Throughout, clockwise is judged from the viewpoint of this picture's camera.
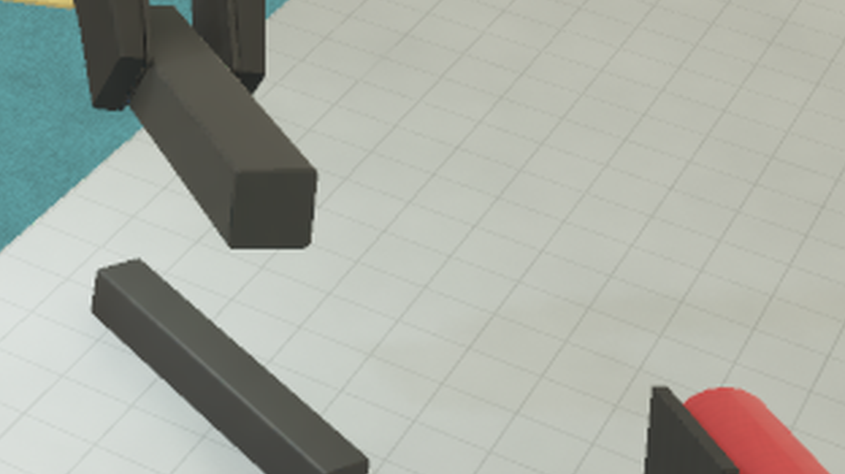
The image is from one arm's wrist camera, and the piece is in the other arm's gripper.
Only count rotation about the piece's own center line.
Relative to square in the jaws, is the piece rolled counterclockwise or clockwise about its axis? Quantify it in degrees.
counterclockwise, 7.6°
